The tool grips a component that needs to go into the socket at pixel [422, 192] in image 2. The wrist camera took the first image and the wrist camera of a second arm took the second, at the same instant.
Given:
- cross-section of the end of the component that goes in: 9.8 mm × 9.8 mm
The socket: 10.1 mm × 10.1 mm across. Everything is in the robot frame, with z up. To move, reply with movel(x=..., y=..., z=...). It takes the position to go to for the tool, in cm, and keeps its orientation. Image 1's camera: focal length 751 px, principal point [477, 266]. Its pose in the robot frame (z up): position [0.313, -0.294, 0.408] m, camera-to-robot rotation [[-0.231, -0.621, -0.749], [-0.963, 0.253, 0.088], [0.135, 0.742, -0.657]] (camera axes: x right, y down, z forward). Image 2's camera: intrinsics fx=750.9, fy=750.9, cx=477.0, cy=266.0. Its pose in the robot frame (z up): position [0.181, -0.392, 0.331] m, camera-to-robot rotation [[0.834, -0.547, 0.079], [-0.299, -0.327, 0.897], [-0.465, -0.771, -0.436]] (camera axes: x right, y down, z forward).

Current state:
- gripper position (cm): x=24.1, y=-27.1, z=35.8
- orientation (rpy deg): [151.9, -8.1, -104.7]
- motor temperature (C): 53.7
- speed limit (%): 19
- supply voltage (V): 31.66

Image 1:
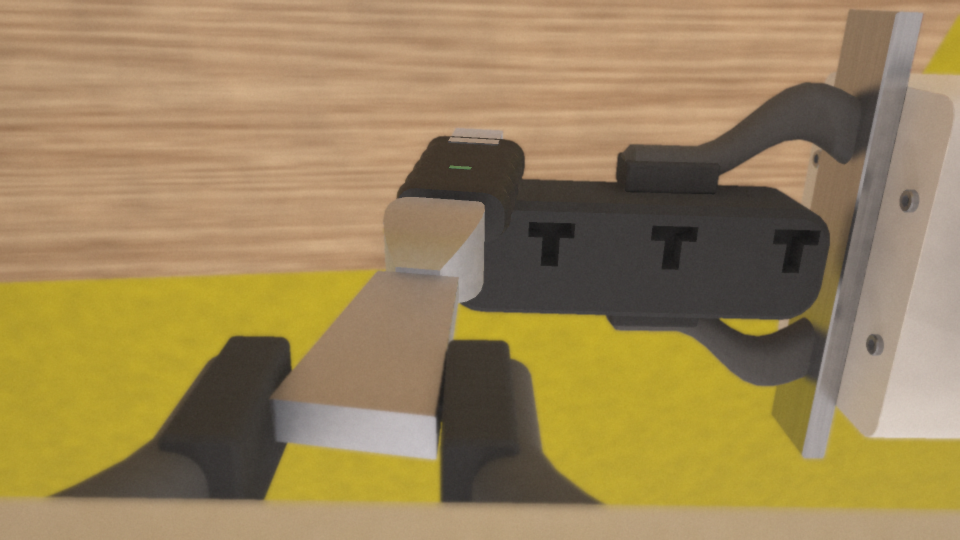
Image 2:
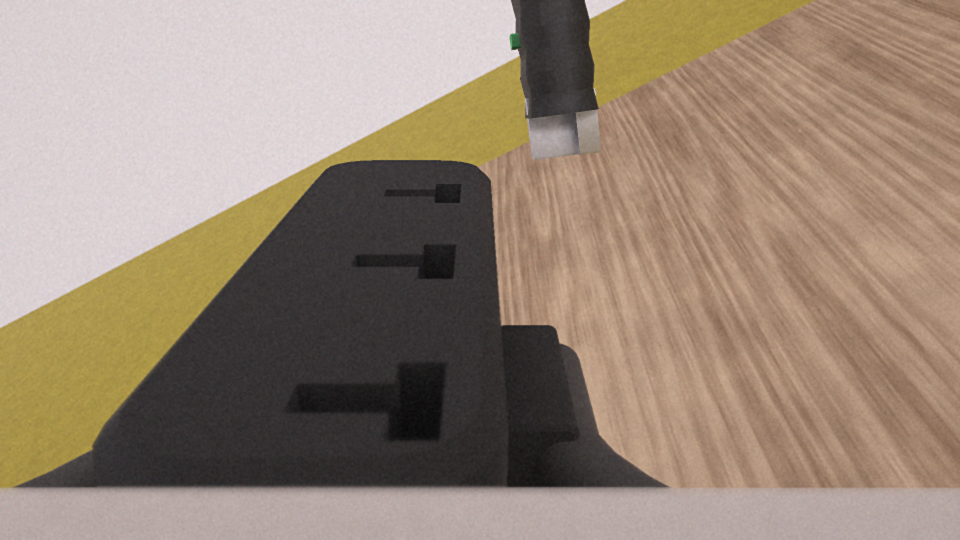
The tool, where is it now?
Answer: x=24.1, y=-27.1, z=35.8

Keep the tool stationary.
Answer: movel(x=24.1, y=-27.1, z=35.8)

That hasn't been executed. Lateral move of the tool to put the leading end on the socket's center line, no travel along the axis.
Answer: movel(x=22.0, y=-28.0, z=37.0)
